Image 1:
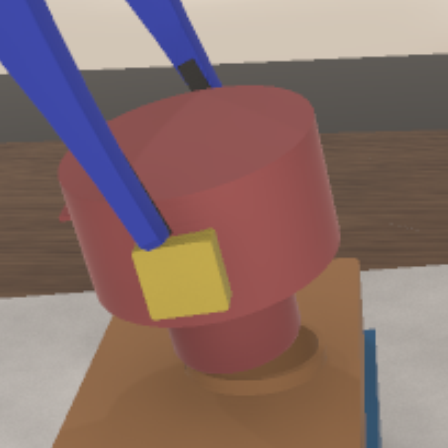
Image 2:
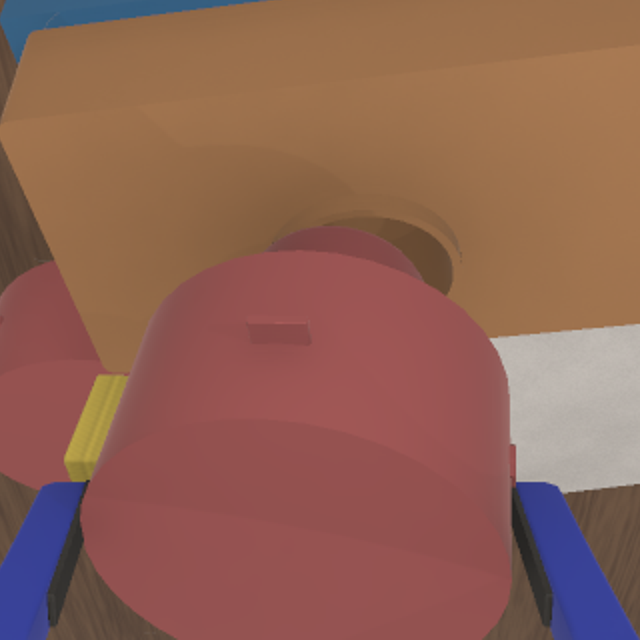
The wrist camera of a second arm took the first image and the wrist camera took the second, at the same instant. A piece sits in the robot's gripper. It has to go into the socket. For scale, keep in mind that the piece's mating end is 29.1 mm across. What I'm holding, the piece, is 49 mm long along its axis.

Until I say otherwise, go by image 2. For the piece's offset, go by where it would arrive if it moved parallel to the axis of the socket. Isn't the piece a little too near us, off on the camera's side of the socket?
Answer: Yes
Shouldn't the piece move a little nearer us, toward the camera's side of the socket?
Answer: No
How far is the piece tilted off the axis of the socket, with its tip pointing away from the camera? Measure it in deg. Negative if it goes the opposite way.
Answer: 6
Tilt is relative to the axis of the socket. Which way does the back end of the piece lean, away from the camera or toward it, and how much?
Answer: Toward the camera, 6 degrees.
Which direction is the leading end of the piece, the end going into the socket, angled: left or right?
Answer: right
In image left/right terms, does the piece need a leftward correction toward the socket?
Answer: No
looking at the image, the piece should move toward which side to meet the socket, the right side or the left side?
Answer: the right side
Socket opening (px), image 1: (254, 346)
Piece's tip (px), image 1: (238, 336)
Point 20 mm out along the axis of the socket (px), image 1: (246, 266)
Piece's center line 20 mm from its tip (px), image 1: (217, 260)
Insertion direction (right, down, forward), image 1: [0.10, 0.94, 0.32]
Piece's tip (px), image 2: (338, 291)
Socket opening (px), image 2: (364, 278)
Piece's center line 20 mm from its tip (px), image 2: (322, 385)
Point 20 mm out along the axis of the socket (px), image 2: (370, 377)
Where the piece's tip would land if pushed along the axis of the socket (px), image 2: (337, 270)
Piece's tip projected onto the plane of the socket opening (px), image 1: (240, 355)
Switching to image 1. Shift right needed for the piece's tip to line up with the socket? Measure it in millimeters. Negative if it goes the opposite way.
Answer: 3.3
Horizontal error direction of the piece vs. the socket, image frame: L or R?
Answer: L
